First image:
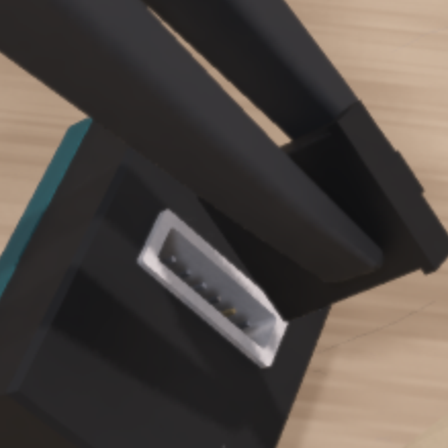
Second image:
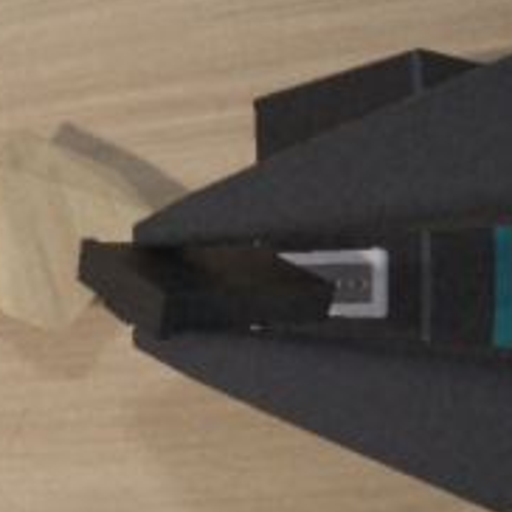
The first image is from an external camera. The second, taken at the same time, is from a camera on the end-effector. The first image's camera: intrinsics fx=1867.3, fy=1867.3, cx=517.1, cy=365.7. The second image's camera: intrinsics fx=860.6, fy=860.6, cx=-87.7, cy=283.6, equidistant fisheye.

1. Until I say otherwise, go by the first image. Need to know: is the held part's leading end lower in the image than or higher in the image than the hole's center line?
Higher

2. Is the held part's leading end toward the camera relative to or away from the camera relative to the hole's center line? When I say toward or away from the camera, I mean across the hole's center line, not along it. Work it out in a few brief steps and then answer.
The first image: leading end at (250, 251), hole at (218, 289)
The second image: leading end at (286, 278), hole at (325, 283)
Let g be the gap along the axis, d the offset away from the first image's camera, and s the offset downward in the first image
s ≈ -3.4 mm
In the first image it looks 5.7 mm out along the axis: 0.69 g + 0.72 d + 0.01 s = 5.7
In the second image it looks -0.7 mm across the axis (down is positive): 0.81 d - 0.59 s = -0.7
Solving: g = 11.8 mm, d = -3.3 mm
Answer: Toward

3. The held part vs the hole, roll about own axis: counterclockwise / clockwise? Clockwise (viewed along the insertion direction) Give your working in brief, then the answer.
Across its leading end, its midline runs from (204, 186) to (293, 313)
Matched to the hole, that would run from (193, 202) to (303, 297)
So it's rolled about 19° clockwise
Answer: Clockwise

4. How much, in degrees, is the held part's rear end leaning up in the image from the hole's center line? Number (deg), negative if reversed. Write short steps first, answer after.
Leading end at (250, 251)
20 mm back along its center line: (353, 205)
If it were straight, that would be at (354, 211)
The difference has a component of 5.7 px up in the image
At about 7.89 px/mm, that's 5.7 / 7.89 = 0.7 mm
Its rear end leans asin(0.7 / 20) = 2° that way, so its leading end points down in the image
Answer: 2

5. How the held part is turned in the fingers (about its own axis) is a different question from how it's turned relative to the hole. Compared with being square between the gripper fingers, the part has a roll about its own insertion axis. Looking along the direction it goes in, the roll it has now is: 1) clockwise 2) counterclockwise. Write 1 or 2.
1

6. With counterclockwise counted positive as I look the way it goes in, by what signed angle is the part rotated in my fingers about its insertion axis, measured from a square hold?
-19°
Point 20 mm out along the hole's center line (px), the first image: (317, 253)
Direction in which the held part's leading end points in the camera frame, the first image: [-0.75, 0.25, 0.61]
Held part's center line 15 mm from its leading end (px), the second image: (201, 281)
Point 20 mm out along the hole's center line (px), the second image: (221, 283)
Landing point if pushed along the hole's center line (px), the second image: (345, 278)
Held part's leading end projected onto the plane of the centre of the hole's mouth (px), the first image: (193, 272)

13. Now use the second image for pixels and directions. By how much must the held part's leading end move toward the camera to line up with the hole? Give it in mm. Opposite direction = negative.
-4.7

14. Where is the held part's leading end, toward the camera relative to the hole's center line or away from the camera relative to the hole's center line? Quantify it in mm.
Toward, 4.7 mm
